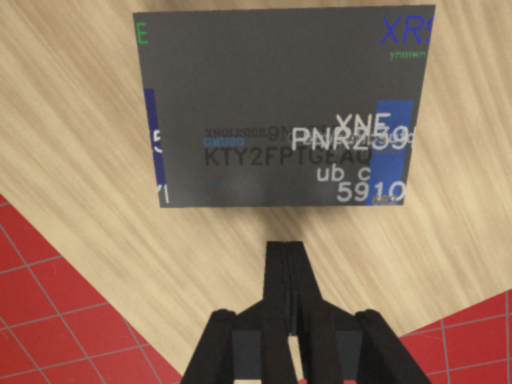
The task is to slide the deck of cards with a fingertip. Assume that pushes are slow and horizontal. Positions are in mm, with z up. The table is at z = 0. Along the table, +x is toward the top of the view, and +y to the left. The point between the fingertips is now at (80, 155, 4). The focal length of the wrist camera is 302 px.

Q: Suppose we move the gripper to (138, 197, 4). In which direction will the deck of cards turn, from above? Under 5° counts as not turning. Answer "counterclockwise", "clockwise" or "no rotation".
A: clockwise

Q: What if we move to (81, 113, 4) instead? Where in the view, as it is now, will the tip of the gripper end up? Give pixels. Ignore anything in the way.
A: (374, 260)

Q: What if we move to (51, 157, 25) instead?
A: (280, 343)
